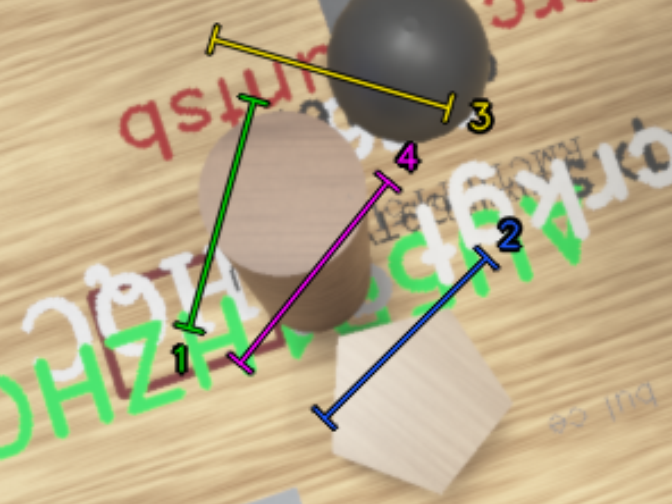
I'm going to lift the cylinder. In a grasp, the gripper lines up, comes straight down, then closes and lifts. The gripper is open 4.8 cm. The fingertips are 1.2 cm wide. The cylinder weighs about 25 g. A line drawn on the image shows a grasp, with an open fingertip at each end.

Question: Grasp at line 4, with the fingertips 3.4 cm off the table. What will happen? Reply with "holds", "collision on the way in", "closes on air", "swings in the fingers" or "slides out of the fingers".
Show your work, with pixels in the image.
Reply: Open fingertips: [240, 363] and [387, 181]
Way in: clear.
The fingers overlap it by 3.1 cm from their tips.
Width at the pads: 2.8 cm
Once gripped, the pads press on it about 5° from head-on.
Weight: about 25 g
Center of mass: [299, 240], 0.7 cm horizontally from the middle of where it's gripped
The pads can hold that.
Answer: holds
